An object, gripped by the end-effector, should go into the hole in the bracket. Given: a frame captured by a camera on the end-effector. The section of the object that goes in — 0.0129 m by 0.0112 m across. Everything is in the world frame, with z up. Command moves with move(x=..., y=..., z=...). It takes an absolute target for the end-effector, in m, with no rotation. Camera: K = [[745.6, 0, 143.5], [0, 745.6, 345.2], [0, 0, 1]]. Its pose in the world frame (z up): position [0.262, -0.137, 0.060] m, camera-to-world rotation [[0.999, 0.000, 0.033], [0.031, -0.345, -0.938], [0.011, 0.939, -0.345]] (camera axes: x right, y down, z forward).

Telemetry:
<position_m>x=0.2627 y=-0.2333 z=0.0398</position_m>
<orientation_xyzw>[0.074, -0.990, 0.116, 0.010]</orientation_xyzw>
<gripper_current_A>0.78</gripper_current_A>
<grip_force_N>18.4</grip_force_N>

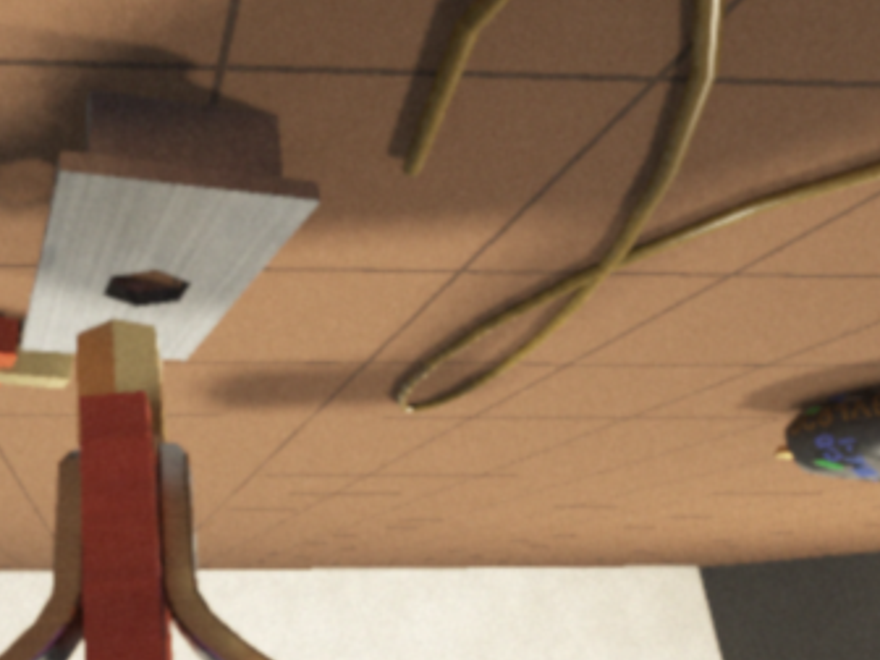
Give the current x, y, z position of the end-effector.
x=0.2627 y=-0.2333 z=0.0398
